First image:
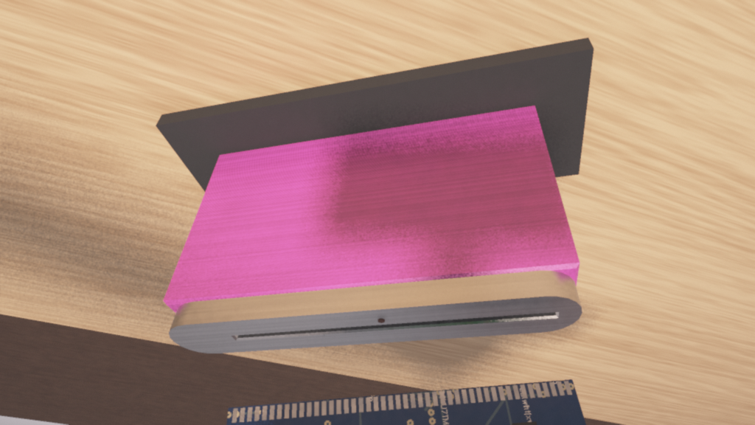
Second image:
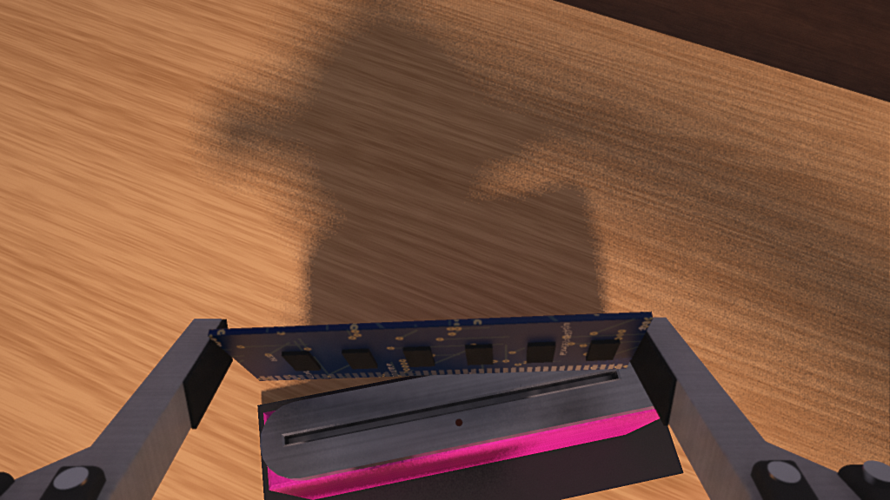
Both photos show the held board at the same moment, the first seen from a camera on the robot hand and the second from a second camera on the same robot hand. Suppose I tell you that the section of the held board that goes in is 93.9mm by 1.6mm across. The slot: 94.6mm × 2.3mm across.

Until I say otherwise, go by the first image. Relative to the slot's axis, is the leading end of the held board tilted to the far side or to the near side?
near side

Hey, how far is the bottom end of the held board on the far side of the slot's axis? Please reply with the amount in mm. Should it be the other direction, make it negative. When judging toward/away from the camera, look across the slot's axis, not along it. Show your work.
Leading end at (400,394), slot at (384,327)
Gap along the axis ≈ 16.8 mm
Pushed straight in, it lands at (401,336)
Its miss has a component of 8.6 px to the far side
Scale that way ≈ 1.57 px/mm
Offset = 8.6 / 1.57 = 5.5 mm
Answer: +5.5

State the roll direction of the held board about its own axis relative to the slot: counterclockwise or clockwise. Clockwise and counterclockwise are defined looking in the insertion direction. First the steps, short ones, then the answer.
Across its leading end, its midline runs from (238,407) to (562,380)
Matched to the slot, that would run from (248,414) to (568,371)
So it's rolled about 11° clockwise
Answer: clockwise

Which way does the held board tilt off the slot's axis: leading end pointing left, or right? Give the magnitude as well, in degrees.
6° left

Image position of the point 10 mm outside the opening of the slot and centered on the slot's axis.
(383,360)

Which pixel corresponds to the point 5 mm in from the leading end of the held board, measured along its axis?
(402,413)

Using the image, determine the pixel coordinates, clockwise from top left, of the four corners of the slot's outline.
(238,336), (550,313), (549,317), (241,339)

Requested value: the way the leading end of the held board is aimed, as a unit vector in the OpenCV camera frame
[-0.07, -0.81, 0.59]

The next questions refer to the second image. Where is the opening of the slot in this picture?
(455,406)

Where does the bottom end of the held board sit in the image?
(439,372)

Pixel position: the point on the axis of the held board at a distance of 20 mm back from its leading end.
(430,344)

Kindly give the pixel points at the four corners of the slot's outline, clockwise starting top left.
(290,434), (611,371), (613,379), (290,443)

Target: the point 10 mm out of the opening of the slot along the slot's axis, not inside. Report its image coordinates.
(456,399)

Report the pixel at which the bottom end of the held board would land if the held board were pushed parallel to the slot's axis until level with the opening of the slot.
(438,386)
